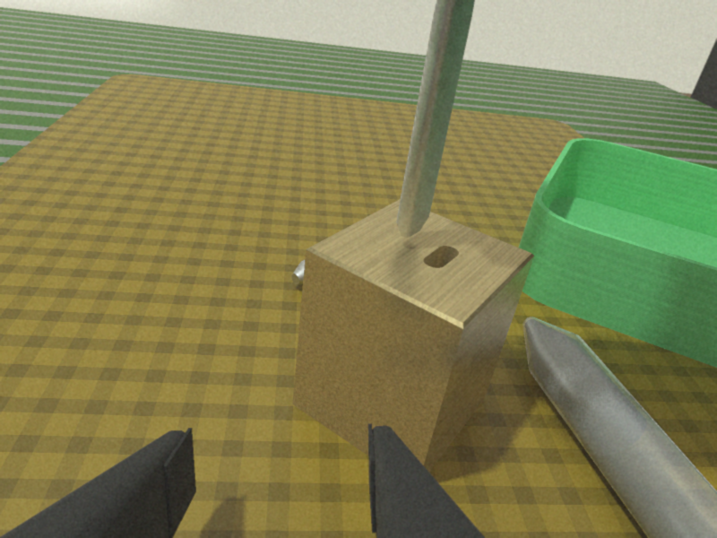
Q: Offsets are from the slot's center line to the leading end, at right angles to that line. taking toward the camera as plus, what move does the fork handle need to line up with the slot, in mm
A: +4 mm
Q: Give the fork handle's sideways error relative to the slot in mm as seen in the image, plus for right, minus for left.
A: -9 mm
